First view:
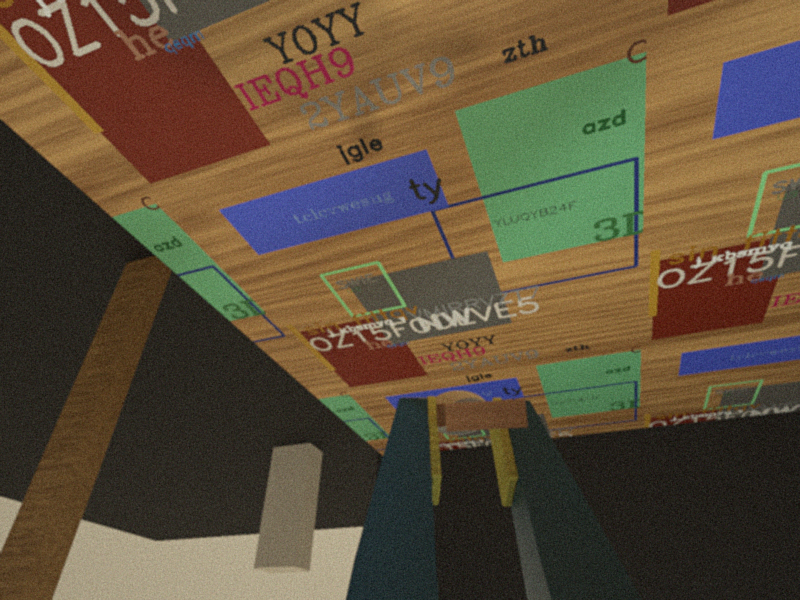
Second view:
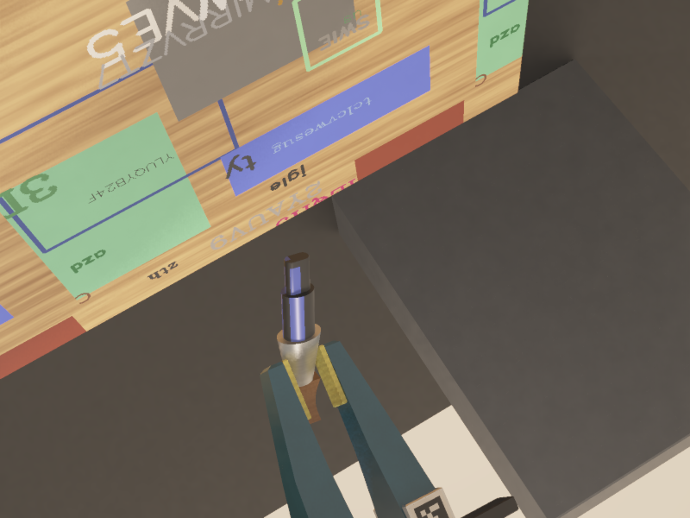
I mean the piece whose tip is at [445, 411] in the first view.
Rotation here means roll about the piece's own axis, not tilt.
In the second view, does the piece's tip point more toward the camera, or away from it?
toward

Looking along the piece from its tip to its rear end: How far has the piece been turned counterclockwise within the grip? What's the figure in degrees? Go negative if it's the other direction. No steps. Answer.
-4

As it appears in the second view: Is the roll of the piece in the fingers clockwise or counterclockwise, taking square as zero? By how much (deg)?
clockwise, 4°
